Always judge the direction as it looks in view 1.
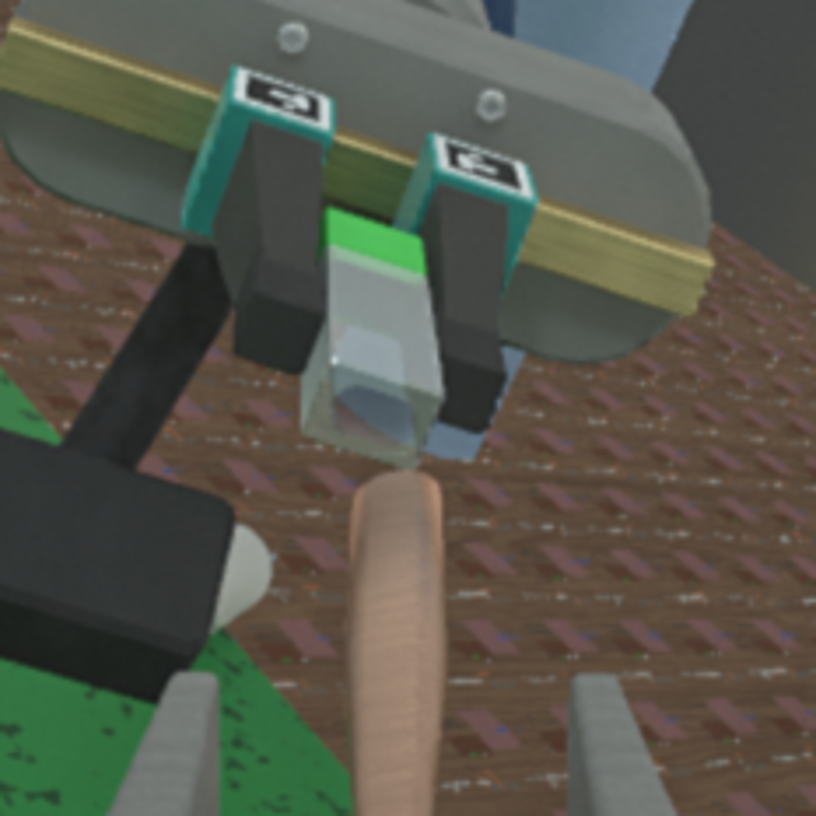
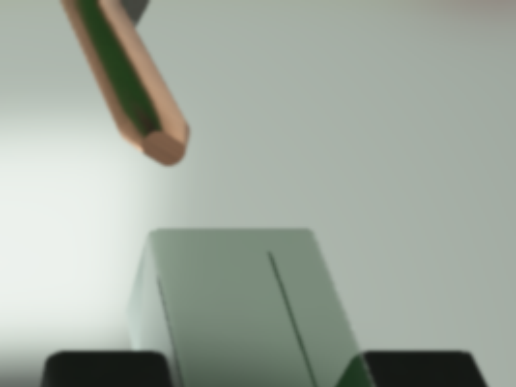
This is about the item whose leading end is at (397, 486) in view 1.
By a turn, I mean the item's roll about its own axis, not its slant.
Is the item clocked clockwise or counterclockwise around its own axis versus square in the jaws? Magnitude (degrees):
counterclockwise, 12°
